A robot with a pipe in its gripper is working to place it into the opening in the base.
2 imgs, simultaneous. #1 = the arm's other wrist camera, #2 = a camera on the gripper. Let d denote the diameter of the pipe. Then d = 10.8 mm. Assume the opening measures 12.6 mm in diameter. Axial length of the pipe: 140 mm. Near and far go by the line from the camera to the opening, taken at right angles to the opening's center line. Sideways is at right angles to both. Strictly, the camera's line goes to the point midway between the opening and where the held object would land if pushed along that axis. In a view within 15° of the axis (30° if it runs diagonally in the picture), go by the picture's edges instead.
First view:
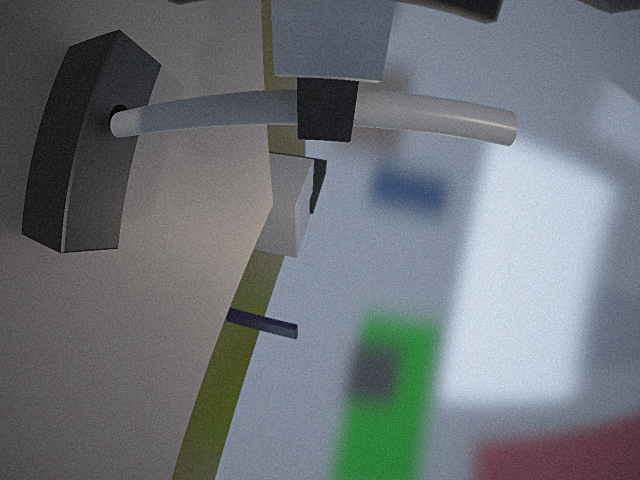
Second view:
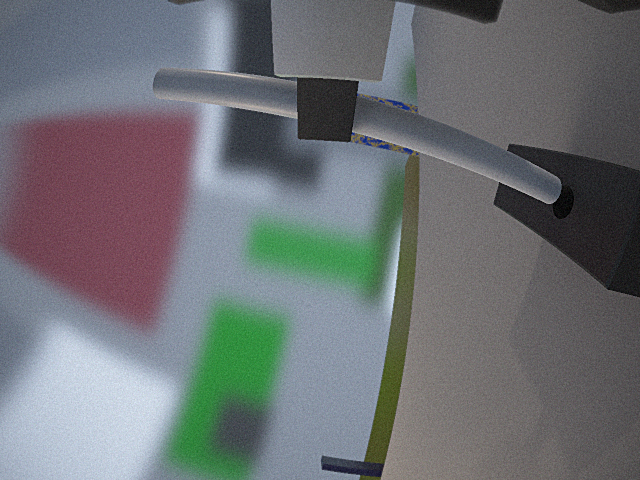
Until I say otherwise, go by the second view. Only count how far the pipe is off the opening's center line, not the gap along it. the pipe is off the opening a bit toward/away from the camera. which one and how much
away, 4 mm
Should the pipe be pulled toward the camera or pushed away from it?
pulled
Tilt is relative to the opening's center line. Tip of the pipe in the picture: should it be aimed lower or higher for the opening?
higher
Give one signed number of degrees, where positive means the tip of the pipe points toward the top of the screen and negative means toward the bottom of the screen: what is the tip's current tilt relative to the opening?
-4.3
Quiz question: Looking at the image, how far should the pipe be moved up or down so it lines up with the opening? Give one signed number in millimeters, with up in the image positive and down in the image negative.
-3 mm
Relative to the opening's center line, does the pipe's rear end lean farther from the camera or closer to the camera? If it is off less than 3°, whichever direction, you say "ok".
closer
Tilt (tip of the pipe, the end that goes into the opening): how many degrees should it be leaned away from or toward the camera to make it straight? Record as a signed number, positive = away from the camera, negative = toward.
-5.4°
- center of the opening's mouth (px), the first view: (119, 118)
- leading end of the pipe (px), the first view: (120, 124)
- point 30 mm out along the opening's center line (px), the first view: (171, 117)
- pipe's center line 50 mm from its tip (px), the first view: (219, 110)
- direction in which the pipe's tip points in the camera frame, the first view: [-0.98, -0.10, 0.17]
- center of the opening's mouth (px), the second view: (562, 202)
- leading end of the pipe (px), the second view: (551, 189)
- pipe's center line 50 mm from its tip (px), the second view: (438, 140)
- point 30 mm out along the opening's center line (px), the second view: (499, 179)
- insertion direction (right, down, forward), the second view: [0.98, 0.20, -0.07]
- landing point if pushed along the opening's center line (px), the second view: (559, 193)
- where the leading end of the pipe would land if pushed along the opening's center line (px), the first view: (113, 124)
